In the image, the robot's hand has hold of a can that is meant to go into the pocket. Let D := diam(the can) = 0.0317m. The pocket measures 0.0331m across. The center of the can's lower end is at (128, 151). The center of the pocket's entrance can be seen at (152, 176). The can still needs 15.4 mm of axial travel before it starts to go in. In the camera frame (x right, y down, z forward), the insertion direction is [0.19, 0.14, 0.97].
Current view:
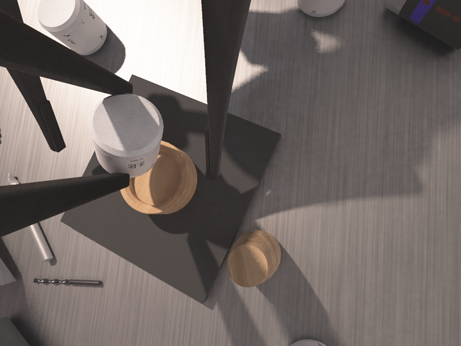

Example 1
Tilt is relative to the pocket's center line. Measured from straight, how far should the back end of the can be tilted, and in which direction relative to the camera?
24°, away from the camera

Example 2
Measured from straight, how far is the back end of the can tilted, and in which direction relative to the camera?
24°, toward the camera

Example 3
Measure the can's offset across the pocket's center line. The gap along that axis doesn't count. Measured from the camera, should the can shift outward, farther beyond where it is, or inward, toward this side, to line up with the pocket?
Inward

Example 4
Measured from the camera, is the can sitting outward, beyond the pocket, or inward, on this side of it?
Outward

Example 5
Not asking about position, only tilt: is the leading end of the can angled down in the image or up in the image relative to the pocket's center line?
down

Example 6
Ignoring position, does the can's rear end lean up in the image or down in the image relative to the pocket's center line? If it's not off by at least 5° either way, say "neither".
up

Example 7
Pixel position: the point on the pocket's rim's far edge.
(128, 168)

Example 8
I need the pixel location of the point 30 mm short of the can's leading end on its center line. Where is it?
(127, 125)

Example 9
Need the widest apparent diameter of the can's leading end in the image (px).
54 px

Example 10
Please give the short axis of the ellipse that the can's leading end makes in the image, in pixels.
47 px

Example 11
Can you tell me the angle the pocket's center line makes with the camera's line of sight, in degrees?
27°

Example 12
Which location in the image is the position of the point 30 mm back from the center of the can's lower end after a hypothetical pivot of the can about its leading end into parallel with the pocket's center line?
(92, 137)

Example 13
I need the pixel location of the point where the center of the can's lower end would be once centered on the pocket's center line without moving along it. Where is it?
(139, 172)

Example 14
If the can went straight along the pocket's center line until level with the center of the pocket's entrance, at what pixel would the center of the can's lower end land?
(141, 156)
